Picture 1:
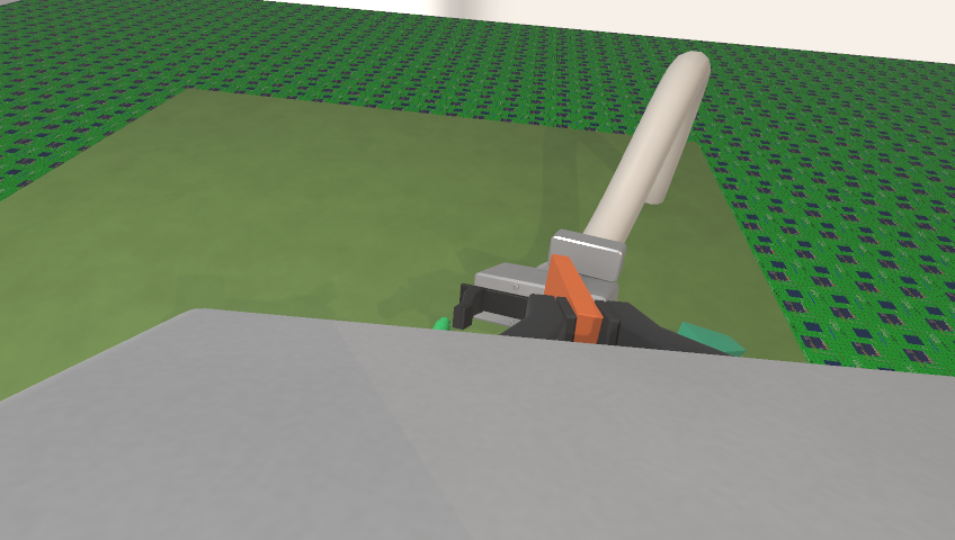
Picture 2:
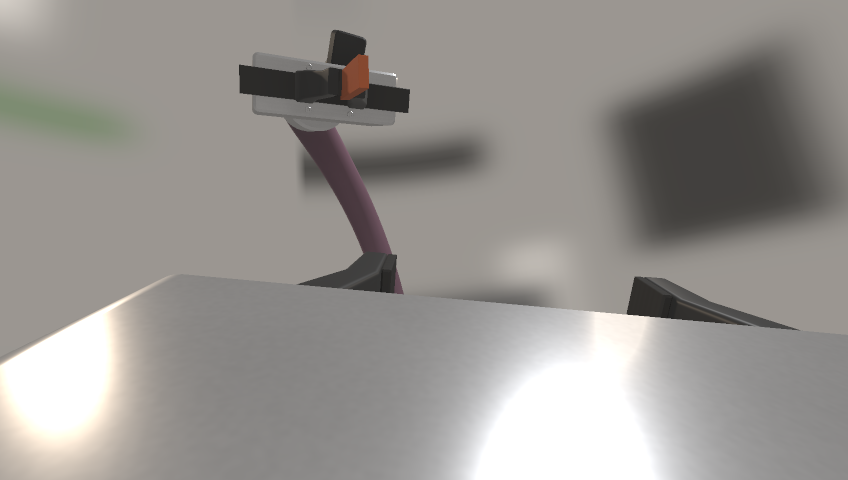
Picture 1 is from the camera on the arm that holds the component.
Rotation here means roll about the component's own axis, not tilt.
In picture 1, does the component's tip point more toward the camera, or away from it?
away
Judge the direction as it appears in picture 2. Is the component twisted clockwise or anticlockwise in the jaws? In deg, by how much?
4° anticlockwise
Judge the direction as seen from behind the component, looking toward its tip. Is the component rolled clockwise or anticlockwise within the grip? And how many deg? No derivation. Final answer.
4° clockwise
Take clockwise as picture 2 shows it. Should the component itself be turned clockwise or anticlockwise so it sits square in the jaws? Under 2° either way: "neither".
clockwise
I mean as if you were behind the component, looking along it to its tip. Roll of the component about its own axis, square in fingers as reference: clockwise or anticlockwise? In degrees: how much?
4° clockwise
